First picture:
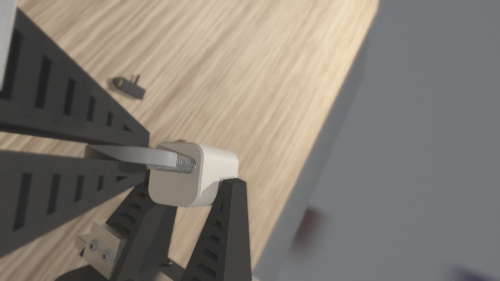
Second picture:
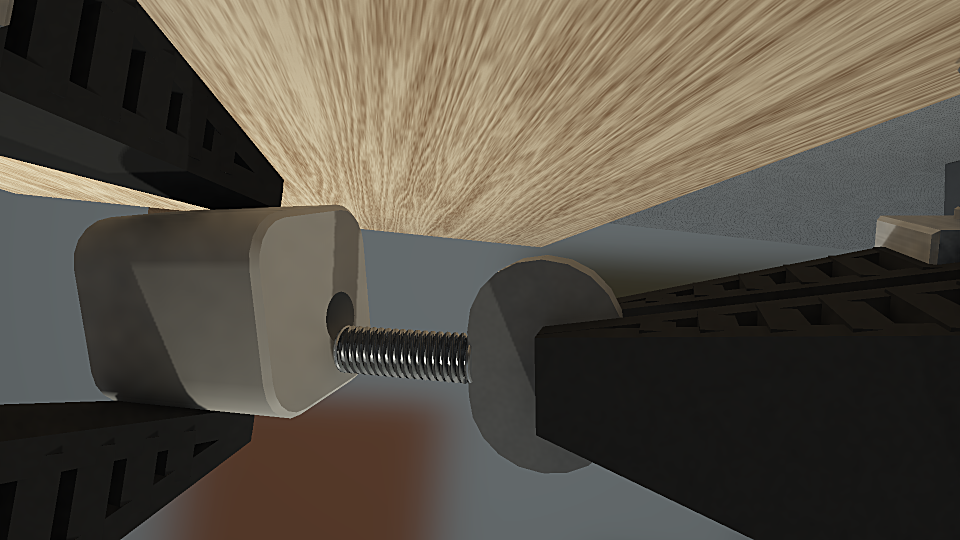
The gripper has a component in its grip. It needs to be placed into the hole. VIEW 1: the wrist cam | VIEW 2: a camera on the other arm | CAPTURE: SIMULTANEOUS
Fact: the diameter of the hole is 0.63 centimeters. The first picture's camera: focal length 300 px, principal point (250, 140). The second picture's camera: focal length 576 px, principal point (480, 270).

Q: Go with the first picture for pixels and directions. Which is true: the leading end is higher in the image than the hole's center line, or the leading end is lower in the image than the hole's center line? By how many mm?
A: 0.0 mm

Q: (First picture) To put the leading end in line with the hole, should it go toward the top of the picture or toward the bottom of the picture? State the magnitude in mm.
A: 0.0 mm

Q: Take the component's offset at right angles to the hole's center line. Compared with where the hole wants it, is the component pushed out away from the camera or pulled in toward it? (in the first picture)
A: Pulled in

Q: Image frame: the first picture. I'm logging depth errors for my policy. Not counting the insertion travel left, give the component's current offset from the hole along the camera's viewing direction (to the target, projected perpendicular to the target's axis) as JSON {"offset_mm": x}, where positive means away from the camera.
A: {"offset_mm": -3.9}

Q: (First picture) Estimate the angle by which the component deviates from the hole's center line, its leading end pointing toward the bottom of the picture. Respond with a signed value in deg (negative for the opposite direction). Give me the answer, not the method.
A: 1.4

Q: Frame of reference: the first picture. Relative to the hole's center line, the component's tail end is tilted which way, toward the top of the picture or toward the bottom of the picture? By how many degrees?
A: Up, 1.4°

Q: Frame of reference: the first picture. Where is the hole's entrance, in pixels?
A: (180, 164)

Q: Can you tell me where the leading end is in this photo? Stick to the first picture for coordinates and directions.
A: (189, 165)

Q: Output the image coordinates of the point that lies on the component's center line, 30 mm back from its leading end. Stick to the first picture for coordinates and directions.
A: (116, 153)

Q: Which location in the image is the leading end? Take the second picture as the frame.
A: (344, 348)

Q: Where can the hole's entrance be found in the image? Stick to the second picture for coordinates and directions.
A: (340, 317)

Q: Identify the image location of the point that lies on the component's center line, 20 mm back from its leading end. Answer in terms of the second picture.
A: (500, 361)

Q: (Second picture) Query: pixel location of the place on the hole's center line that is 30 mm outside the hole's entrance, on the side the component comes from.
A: (585, 325)

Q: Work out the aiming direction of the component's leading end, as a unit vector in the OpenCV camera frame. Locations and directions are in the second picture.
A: [-0.96, -0.03, 0.29]

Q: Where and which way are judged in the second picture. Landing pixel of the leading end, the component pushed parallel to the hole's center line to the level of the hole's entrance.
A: (342, 348)

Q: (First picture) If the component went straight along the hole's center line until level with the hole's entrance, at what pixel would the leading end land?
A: (189, 165)

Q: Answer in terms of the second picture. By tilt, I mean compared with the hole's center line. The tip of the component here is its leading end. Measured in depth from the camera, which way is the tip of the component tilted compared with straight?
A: Toward the camera
